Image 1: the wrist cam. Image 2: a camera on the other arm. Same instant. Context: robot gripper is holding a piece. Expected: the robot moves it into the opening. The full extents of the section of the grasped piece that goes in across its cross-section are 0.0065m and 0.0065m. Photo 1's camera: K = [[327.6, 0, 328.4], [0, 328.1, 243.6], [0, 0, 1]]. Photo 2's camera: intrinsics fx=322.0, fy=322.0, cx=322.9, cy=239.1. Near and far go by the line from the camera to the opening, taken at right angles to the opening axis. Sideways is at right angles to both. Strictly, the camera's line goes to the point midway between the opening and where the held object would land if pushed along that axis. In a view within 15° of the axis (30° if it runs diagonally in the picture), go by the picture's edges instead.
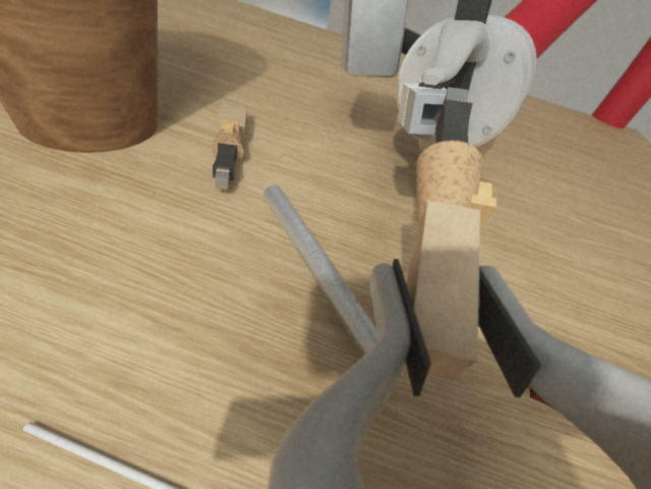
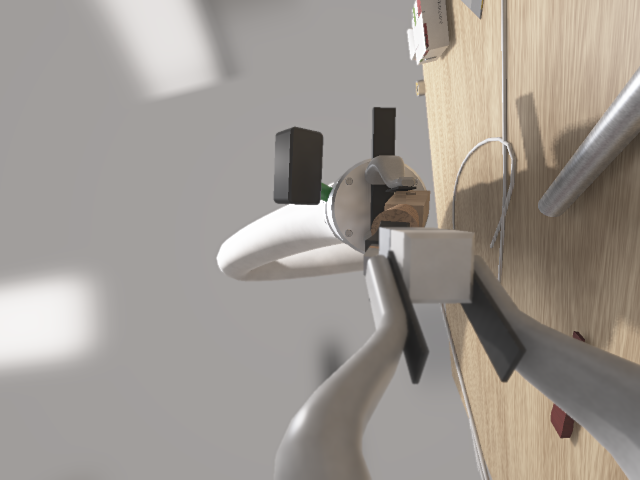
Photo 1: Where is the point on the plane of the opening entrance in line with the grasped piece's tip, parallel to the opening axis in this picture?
(449,93)
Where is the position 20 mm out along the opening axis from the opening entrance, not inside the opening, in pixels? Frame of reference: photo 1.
(449,129)
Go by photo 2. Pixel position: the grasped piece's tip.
(373,266)
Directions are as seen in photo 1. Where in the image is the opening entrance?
(432,115)
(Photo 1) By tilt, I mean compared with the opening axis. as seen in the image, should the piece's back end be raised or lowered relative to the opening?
it should be raised.
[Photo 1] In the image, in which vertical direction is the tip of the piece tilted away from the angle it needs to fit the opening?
Up
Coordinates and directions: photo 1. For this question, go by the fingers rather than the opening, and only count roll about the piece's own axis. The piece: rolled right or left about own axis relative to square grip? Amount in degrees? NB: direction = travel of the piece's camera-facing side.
3° left
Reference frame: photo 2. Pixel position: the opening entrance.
(405,253)
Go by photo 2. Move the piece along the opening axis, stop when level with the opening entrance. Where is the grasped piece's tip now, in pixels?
(378,270)
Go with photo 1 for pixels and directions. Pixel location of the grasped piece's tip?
(455,96)
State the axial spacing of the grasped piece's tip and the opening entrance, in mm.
6.0
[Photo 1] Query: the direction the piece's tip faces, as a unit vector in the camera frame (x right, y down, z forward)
[0.25, -0.82, 0.51]
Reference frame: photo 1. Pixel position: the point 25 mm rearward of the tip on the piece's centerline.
(450,146)
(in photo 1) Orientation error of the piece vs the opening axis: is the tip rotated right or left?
Right
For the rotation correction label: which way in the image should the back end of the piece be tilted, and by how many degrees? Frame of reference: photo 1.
Right, 15°
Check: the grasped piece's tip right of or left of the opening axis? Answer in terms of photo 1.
Right
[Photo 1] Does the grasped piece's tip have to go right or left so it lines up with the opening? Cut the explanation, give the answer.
Left
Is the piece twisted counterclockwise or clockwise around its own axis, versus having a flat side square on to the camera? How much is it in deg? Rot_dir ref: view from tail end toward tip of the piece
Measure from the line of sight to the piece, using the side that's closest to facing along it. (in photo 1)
13° clockwise
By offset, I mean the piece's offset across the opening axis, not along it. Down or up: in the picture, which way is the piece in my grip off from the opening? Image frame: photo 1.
up
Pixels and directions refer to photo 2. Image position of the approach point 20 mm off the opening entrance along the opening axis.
(387,246)
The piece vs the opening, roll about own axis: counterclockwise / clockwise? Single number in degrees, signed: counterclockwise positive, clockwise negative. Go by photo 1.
0
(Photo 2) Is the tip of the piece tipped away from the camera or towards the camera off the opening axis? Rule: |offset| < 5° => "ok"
Towards
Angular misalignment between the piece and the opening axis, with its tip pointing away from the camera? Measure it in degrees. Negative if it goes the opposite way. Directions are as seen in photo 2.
-14
